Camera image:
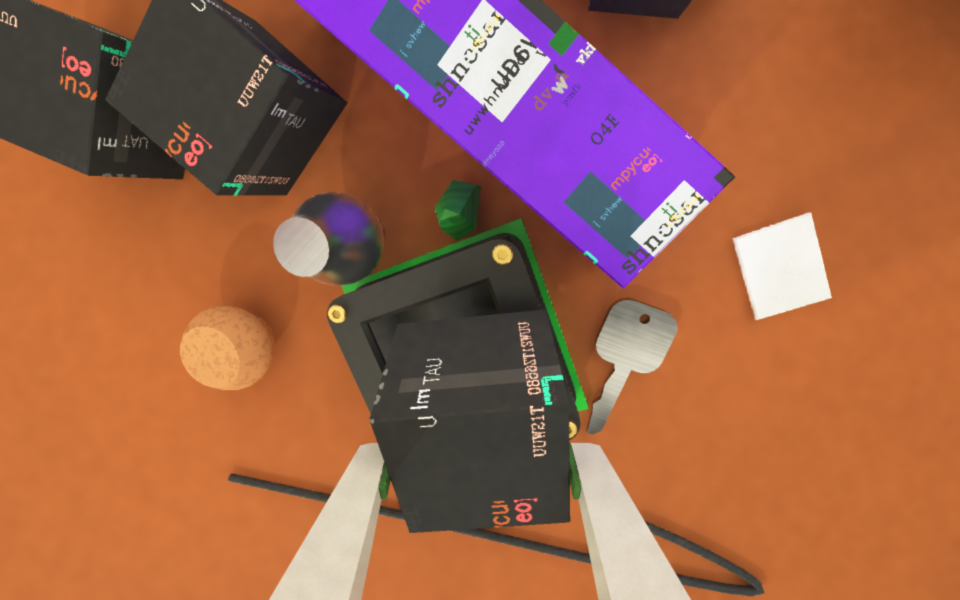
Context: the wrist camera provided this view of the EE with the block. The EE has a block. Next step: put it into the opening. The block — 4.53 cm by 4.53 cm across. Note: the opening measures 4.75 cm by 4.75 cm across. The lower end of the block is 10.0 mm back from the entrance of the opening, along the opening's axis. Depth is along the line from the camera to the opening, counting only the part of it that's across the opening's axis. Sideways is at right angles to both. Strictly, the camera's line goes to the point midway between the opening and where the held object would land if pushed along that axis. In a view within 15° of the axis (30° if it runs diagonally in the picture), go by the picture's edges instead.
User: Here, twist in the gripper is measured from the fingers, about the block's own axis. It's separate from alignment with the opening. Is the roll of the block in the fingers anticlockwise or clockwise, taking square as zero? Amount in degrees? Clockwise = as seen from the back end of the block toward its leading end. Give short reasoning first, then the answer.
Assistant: Across its leading end, its midline runs from [414, 378] to [546, 366]
Square in the fingers, that would run from [413, 372] to [546, 372]
So it's rolled about 7° anticlockwise
Answer: 7 degrees anticlockwise
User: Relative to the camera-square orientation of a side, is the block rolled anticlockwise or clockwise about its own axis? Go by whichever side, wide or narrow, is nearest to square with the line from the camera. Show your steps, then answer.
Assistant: Across its leading end, its midline runs from [414, 378] to [546, 366]
Square to the camera, that would run from [413, 372] to [546, 372]
So it's rolled about 7° anticlockwise
Answer: anticlockwise
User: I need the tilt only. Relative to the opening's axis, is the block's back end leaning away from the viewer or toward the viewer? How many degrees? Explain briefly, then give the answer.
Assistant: Leading end at [479, 372]
30 mm back along its center line: [479, 445]
If it were straight, that would be at [462, 418]
The difference has a component of 20.6 px away from the viewer
At about 3.27 px/mm, that's 20.6 / 3.27 = 6.3 mm
Its back end leans asin(6.3 / 30) = 12° that way, so its leading end points toward the viewer
Answer: 12 degrees away
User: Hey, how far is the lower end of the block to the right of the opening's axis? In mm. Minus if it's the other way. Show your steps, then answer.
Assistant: Leading end at [479, 372], opening at [448, 365]
Gap along the axis ≈ 10.0 mm
Pushed straight in, it lands at [483, 361]
Its miss has a component of 30.6 px to the right
Scale that way ≈ 2.79 px/mm
Offset = 30.6 / 2.79 = 11.0 mm
Answer: 11.0
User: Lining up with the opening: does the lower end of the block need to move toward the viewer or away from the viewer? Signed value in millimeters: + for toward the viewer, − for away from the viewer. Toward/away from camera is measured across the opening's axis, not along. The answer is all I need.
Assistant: -7.3
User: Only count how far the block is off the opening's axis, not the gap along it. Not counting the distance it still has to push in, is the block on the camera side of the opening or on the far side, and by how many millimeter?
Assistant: On the camera side, 7.3 mm.
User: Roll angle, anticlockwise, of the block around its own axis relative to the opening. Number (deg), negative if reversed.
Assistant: -16
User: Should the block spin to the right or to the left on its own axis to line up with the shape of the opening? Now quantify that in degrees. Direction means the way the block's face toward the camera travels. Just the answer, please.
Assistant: 16 degrees left
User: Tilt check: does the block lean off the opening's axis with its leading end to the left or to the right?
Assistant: left
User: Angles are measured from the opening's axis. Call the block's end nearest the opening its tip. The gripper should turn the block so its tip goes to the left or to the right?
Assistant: So the tip goes to the right.
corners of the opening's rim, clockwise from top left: [364, 325], [485, 283], [532, 405], [414, 437]
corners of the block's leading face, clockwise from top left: [400, 324], [543, 310], [548, 414], [426, 424]
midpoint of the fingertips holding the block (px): [479, 447]
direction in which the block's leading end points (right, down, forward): [0.00, -0.51, 0.86]
